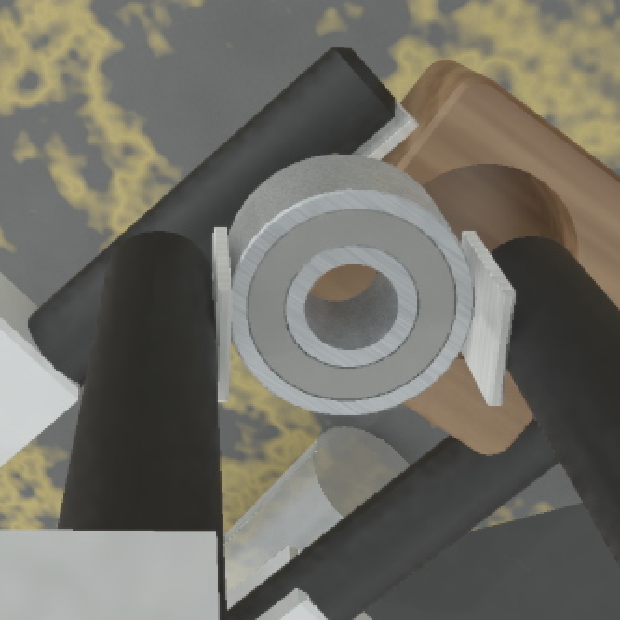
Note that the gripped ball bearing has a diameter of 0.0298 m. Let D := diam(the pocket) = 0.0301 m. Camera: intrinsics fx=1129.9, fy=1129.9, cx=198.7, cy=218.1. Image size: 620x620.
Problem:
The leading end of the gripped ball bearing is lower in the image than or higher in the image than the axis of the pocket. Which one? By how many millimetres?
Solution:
higher, 5.2 mm

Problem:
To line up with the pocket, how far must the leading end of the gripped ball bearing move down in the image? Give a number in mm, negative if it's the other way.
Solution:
+5.2

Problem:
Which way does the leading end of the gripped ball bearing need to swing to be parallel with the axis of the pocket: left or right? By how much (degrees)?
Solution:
left, 4.4 degrees

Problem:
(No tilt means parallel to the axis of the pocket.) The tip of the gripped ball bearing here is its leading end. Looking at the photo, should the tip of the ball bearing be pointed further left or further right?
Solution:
It should be pointed further left.
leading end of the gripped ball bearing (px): (336, 261)
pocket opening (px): (477, 263)
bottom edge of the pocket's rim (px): (470, 358)
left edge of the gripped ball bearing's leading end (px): (224, 261)
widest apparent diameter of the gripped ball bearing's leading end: 226 px
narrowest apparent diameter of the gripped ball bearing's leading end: 206 px
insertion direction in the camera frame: [-0.08, -0.28, 0.96]
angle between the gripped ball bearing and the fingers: 0.0 degrees
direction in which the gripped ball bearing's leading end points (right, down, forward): [-0.01, -0.34, 0.94]
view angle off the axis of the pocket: 26.4 degrees
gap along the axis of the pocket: 12.4 mm
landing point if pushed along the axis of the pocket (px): (319, 234)
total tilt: 5.4 degrees
